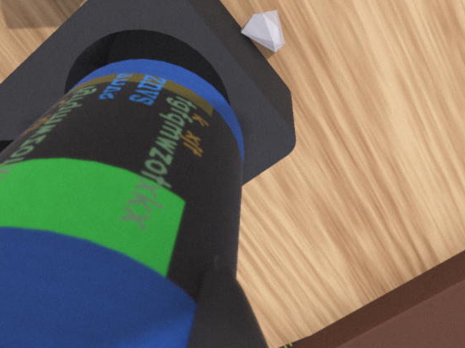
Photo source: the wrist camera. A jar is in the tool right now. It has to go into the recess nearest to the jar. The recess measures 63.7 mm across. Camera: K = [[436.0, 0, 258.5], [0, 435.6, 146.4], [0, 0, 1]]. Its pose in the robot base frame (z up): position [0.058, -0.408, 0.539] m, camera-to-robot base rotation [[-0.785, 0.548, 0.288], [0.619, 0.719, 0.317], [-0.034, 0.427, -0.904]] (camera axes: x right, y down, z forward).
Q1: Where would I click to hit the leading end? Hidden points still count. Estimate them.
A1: (153, 146)

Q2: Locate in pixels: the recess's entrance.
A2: (147, 114)

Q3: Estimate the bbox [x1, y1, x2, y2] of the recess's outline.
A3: [64, 29, 231, 186]

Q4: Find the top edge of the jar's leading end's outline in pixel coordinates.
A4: (142, 63)

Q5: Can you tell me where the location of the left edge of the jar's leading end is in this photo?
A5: (68, 146)

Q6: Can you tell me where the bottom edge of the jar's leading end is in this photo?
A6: (162, 215)

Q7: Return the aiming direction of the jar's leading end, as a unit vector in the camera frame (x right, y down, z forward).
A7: [0.00, -0.46, 0.89]

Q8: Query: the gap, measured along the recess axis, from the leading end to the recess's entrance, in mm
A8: 20 mm

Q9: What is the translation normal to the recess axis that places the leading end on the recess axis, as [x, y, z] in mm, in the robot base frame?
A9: [3.0, -7.2, 0.0]

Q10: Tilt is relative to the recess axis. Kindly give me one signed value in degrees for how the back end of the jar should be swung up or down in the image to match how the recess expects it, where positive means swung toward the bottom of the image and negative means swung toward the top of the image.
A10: -2°

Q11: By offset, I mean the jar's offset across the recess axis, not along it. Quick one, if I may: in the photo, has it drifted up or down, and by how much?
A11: Down, 4 mm

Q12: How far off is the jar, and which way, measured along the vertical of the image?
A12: 4 mm toward the bottom

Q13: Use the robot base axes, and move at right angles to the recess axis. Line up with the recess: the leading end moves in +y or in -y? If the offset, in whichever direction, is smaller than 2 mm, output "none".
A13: -y

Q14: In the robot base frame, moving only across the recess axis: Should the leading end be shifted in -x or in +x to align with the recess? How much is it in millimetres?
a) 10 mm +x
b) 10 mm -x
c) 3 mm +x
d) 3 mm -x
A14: c

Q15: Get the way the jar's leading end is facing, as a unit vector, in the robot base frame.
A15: [0.00, -0.05, -1.00]

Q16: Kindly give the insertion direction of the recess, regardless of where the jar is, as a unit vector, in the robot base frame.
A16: [0.00, 0.00, -1.00]

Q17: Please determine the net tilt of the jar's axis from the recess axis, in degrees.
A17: 3°
